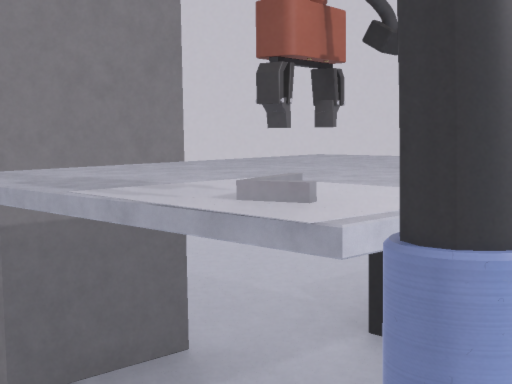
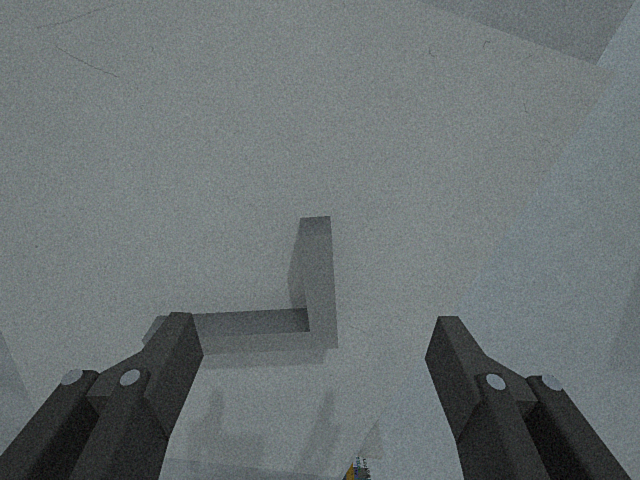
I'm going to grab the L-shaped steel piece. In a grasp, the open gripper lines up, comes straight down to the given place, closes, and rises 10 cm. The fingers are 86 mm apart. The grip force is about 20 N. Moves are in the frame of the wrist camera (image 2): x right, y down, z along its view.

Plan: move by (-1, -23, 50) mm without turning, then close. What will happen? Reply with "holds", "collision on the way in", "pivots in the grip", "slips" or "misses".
misses

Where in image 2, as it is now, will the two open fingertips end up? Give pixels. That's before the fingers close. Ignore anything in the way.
(234, 261) and (393, 264)

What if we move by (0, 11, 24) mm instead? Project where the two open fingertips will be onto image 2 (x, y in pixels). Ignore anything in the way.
(220, 342) and (410, 344)

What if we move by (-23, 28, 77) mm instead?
(213, 340) and (348, 341)
